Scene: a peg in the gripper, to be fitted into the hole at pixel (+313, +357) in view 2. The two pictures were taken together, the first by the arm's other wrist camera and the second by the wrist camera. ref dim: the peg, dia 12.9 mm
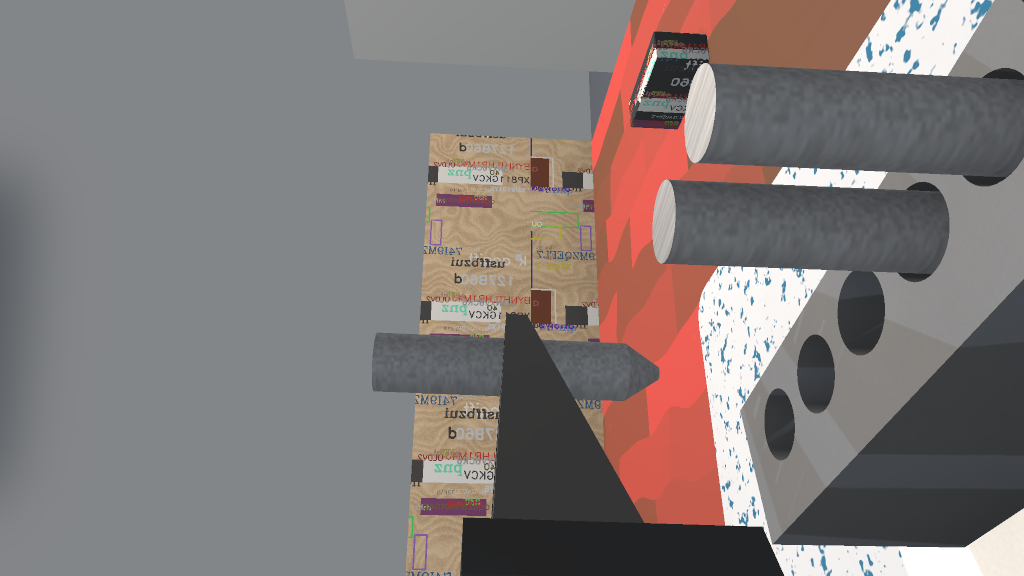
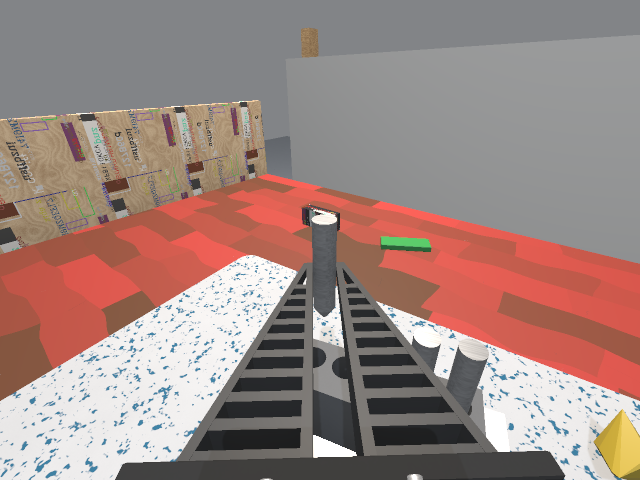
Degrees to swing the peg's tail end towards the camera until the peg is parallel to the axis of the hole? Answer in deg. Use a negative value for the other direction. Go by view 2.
+1
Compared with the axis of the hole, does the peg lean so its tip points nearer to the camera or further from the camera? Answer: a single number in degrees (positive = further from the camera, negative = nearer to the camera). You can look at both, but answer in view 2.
-1
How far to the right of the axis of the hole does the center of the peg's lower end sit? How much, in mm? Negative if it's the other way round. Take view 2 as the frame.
+7.0
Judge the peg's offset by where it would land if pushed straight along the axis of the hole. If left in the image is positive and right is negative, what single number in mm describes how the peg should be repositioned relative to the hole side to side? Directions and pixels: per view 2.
+7.0 mm
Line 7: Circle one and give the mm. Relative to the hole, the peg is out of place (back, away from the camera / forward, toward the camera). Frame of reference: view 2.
Back, away from the camera, 8.1 mm
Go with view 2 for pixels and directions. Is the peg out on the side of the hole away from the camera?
Yes
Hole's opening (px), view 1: [778, 424]
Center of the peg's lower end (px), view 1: [657, 373]
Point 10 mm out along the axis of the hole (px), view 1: [734, 423]
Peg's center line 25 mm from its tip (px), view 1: [546, 368]
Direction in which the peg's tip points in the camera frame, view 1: [1.00, 0.05, 0.05]
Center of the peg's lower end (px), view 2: [324, 315]
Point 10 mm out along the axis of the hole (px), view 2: [313, 345]
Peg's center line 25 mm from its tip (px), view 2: [324, 281]
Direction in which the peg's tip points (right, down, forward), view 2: [0.01, 0.89, 0.46]
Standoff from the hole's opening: 26.4 mm
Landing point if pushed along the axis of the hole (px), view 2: [324, 346]
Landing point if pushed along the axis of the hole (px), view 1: [773, 376]
